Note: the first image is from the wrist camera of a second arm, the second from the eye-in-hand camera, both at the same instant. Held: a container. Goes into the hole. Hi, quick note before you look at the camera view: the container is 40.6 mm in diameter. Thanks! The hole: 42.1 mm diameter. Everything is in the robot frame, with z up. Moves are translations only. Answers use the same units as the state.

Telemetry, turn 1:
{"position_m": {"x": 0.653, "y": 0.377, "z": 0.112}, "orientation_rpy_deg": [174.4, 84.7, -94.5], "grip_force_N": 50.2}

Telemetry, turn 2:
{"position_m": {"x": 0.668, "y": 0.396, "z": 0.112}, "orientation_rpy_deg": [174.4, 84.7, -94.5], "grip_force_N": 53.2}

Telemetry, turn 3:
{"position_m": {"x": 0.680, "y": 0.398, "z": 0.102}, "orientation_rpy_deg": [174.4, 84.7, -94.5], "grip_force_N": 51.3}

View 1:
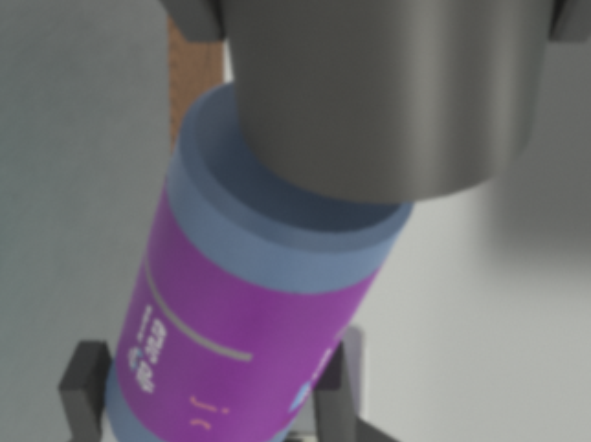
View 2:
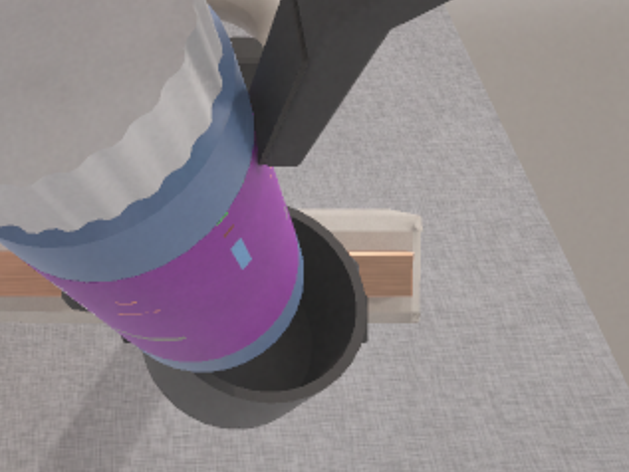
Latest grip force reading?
51.3 N
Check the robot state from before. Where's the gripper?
{"x": 0.680, "y": 0.398, "z": 0.102}
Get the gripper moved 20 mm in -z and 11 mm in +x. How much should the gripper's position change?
{"x": 0.011, "y": 0.000, "z": -0.020}
